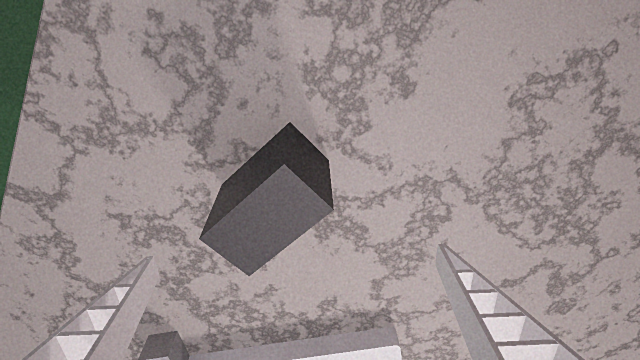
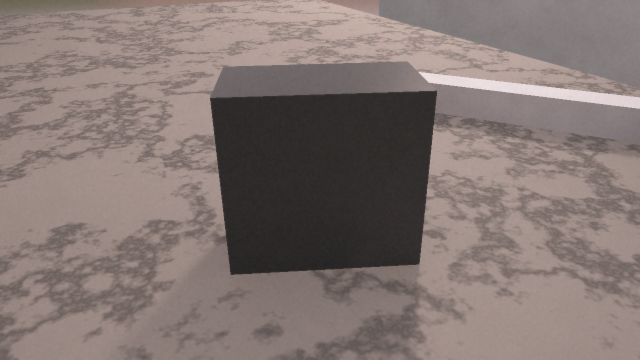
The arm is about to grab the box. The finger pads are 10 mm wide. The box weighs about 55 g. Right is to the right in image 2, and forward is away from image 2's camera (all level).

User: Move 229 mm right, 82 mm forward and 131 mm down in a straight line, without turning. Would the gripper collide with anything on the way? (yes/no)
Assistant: no
